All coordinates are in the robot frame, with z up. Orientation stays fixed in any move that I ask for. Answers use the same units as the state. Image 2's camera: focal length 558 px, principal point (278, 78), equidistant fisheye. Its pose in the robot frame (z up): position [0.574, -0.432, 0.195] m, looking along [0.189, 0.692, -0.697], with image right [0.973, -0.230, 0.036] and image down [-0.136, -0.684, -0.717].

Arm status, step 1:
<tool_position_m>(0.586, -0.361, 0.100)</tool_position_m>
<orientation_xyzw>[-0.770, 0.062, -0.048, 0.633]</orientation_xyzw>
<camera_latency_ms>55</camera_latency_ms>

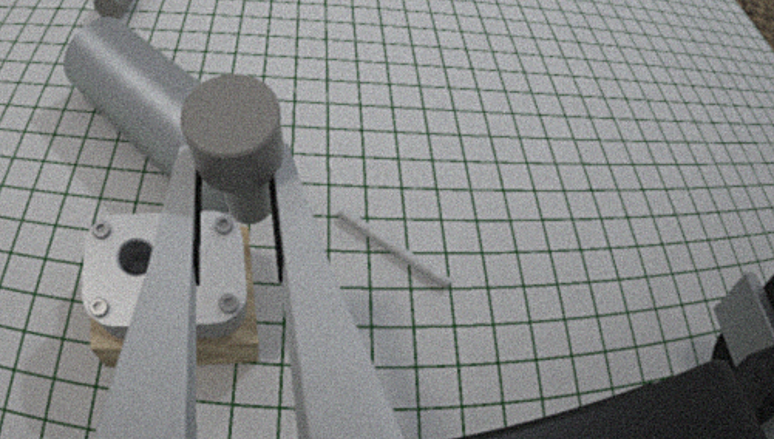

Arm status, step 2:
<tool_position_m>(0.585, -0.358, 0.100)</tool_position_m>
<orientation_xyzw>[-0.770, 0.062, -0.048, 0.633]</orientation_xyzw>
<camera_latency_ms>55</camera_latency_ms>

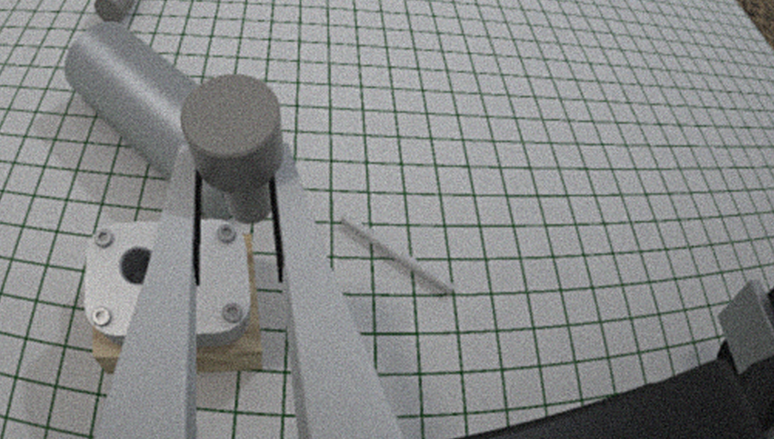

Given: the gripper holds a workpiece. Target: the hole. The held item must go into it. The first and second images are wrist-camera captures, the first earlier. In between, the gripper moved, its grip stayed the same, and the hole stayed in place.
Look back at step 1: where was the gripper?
(0.586, -0.361, 0.100)
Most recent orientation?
[-0.770, 0.062, -0.048, 0.633]
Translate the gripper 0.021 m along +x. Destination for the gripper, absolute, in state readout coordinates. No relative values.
(0.606, -0.358, 0.100)
